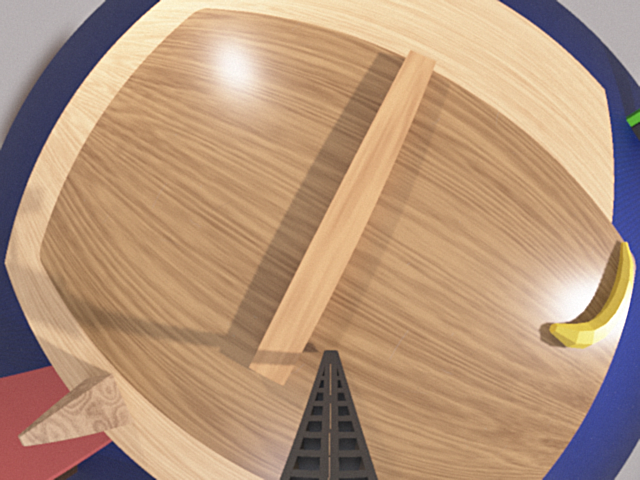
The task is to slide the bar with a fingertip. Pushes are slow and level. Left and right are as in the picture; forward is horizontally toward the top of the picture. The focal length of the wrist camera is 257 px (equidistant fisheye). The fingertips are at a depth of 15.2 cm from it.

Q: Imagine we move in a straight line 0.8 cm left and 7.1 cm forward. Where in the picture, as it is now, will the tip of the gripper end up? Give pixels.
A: (318, 243)

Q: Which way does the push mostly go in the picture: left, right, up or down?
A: up

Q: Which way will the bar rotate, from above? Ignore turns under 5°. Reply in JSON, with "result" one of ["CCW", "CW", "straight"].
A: {"result": "CW"}
